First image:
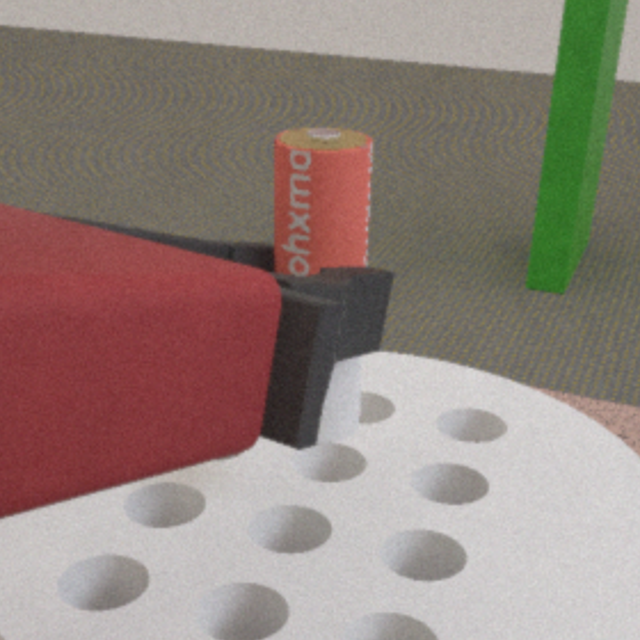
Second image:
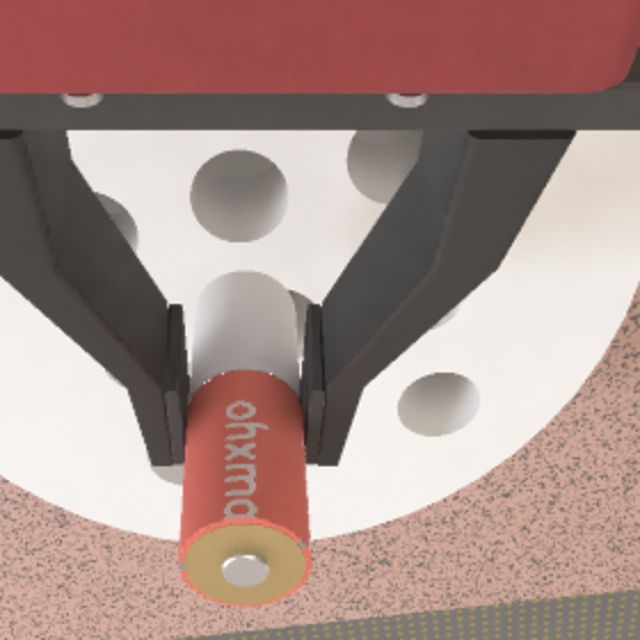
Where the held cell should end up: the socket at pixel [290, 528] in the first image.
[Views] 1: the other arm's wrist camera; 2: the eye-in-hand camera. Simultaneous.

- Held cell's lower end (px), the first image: (317,424)
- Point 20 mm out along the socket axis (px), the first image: (290,461)
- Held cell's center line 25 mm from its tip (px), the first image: (319,332)
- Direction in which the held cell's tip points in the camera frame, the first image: [-0.02, 0.85, 0.53]
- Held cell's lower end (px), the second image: (245,313)
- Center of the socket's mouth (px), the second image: (239,197)
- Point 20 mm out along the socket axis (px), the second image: (239,245)
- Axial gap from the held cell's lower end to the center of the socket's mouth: 23.5 mm
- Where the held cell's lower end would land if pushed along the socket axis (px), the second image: (245,255)
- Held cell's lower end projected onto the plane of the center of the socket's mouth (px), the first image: (315,502)

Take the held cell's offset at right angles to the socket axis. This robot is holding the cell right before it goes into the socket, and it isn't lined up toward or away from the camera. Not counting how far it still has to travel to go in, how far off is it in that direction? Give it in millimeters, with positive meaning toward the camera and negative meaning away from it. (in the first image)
-12.4 mm

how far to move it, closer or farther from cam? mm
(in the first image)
closer, 12.4 mm

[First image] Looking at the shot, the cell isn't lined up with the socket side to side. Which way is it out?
Right

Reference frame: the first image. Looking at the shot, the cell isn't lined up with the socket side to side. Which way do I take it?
Left

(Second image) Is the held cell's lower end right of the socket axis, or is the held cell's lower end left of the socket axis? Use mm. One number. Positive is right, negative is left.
1.3

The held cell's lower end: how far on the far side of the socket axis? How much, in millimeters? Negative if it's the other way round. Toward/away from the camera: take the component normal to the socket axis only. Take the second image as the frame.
13.9

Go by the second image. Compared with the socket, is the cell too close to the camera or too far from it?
Too far
